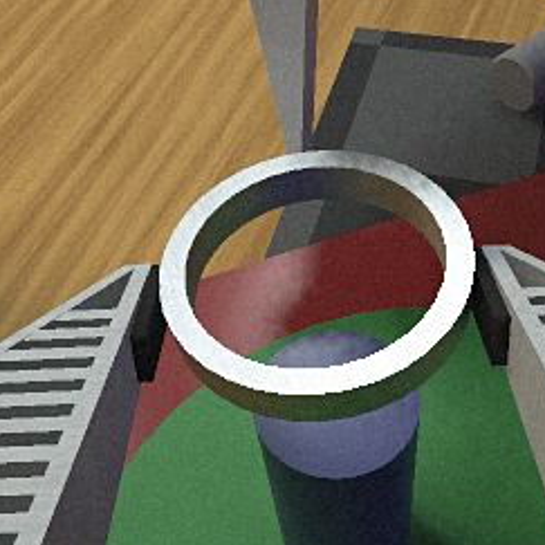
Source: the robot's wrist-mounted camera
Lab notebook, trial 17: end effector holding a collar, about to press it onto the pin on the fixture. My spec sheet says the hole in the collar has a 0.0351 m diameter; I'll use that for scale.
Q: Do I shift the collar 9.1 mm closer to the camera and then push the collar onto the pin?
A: Not yet. Swing the collar's tail end 3 degrees right, pivoting on its bottom. Then make that move, and slide it straight on.
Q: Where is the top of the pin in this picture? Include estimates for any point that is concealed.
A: (335, 399)
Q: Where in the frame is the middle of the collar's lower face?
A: (318, 289)
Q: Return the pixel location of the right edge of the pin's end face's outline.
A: (419, 393)
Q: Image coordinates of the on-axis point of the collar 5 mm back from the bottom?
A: (314, 266)
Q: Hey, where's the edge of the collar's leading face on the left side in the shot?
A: (171, 306)
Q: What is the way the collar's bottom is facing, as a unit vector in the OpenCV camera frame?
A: [0.14, 0.63, 0.76]
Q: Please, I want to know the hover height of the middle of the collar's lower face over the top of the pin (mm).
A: 15.2
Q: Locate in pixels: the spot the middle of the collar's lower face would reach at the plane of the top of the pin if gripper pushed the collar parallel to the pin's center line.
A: (323, 348)
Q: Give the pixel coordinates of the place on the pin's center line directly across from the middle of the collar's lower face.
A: (331, 343)
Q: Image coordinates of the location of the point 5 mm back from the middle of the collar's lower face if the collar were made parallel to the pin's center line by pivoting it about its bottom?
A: (316, 267)
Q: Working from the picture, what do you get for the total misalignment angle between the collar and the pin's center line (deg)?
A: 3
